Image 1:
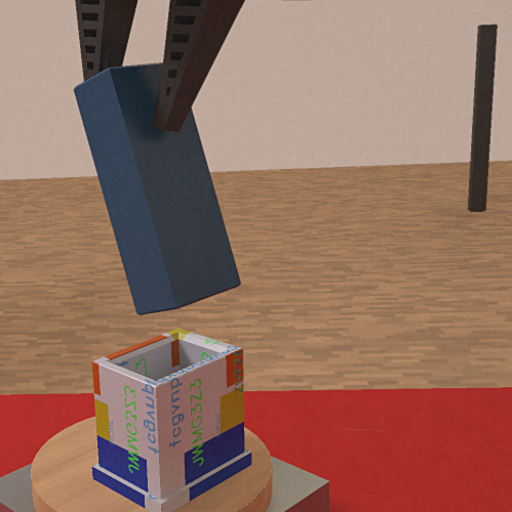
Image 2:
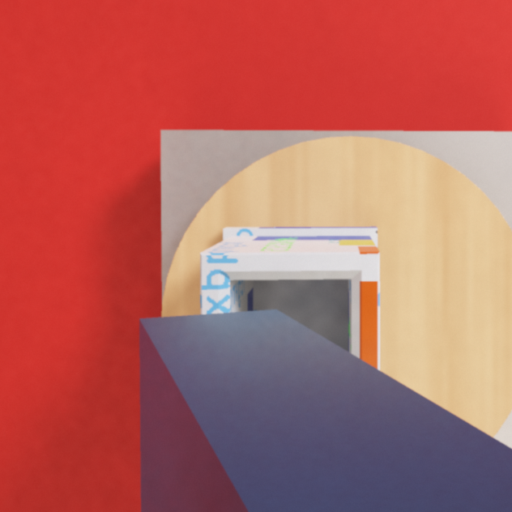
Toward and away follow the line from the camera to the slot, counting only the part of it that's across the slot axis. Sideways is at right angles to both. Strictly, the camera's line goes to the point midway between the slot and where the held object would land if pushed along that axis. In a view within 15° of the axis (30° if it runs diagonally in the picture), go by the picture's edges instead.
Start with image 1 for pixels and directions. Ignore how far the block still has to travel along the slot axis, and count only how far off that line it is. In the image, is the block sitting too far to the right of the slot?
Yes

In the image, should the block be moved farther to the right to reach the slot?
No

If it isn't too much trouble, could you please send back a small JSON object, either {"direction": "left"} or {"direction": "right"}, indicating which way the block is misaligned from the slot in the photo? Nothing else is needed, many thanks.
{"direction": "right"}

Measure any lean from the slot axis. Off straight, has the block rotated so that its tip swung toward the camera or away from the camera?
Toward the camera

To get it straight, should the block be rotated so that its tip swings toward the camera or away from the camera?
Away from the camera

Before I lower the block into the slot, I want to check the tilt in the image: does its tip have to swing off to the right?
No

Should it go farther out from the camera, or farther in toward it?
Farther out from the camera, 8 mm.

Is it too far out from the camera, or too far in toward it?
Too far in toward the camera, 8 mm.

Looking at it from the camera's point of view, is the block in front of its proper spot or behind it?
front
